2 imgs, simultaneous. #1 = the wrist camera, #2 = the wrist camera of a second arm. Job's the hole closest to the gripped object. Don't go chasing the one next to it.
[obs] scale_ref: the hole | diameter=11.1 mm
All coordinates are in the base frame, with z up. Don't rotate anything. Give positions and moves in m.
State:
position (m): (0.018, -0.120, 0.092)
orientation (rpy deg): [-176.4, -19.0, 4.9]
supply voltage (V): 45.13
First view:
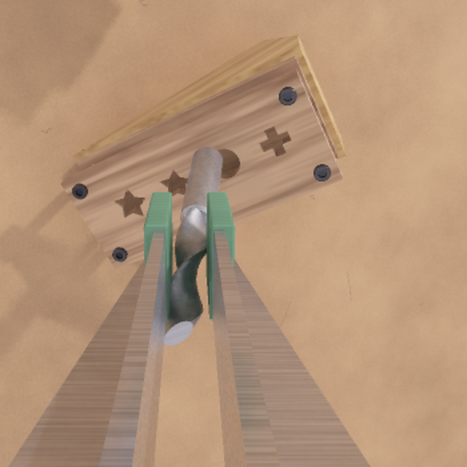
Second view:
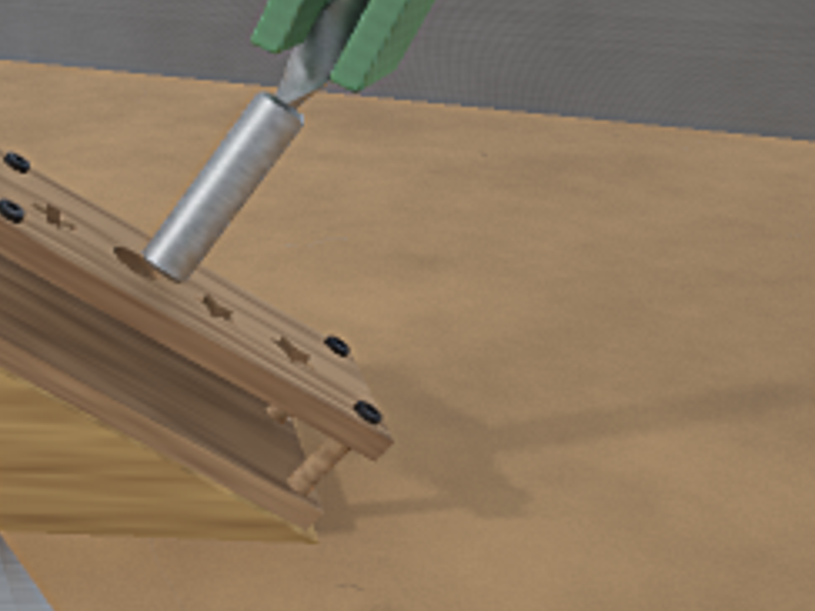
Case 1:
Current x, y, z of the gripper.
(0.018, -0.120, 0.092)
